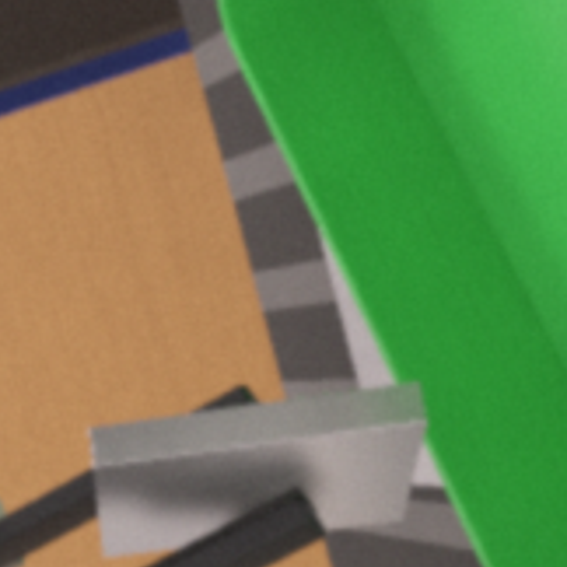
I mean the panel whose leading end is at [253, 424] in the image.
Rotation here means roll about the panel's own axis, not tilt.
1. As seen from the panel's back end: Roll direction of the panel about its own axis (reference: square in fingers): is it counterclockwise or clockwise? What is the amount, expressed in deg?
16° counterclockwise
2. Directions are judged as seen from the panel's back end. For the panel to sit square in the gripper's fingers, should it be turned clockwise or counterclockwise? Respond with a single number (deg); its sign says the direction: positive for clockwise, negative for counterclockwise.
+16
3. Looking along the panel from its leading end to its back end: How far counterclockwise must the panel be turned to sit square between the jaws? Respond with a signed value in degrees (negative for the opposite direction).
+16
